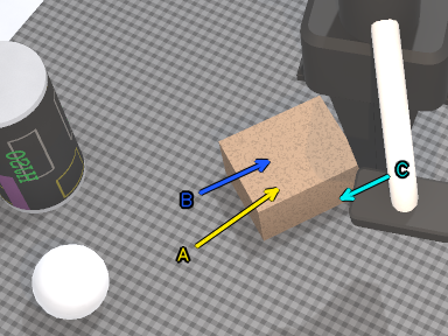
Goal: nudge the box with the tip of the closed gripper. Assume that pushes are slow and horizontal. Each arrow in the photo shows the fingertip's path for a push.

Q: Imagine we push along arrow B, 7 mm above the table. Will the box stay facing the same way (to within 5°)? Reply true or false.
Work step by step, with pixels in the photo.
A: The push goes from [201, 192] to [267, 161].
In the photo, it goes mostly right.
The center of mass is at [291, 167]. Projected to the push's height, it's at [293, 178].
The push's line passes above the center of mass.
Pushing right, above the center of mass, turns it clockwise.
Answer: false
